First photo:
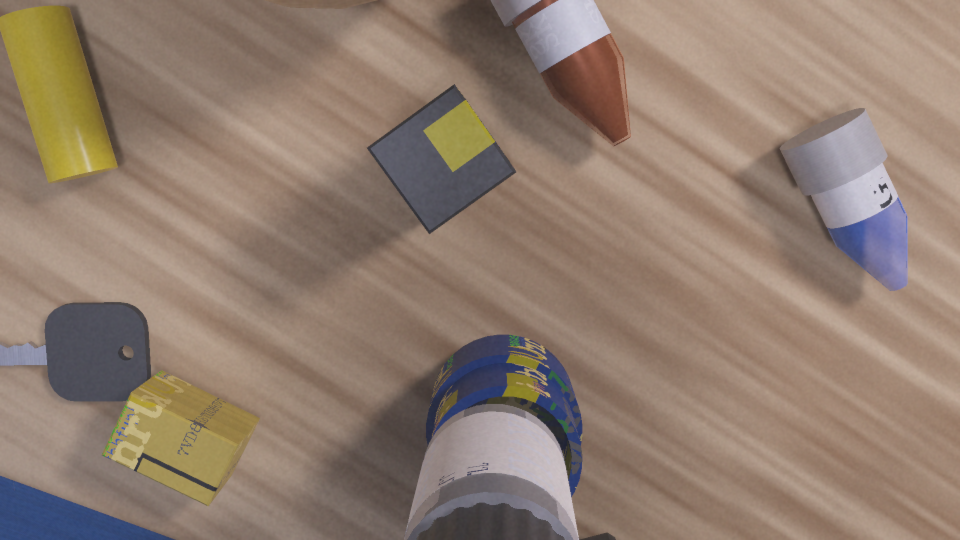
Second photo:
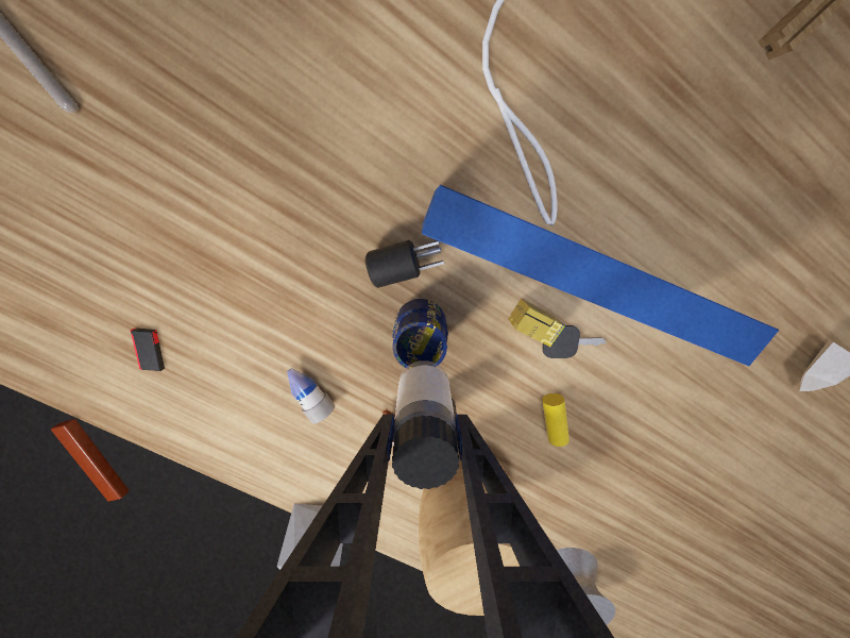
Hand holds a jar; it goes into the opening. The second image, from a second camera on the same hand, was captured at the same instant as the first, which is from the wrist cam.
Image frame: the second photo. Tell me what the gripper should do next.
Shift the jar 2.8 mm left and 7.8 mm closer to the camera. Then push it straight in.
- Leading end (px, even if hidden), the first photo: (494, 469)
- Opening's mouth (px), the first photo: (505, 460)
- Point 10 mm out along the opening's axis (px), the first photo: (506, 477)
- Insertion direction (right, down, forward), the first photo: [0.00, -0.14, 0.99]
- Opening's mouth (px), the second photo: (419, 347)
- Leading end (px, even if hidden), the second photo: (423, 380)
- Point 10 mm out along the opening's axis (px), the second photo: (419, 354)
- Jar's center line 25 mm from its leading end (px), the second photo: (424, 408)
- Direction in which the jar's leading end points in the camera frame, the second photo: [-0.01, -0.34, 0.94]
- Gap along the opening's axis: 26.3 mm
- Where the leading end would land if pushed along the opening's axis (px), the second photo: (424, 358)
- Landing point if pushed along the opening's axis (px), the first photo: (493, 426)
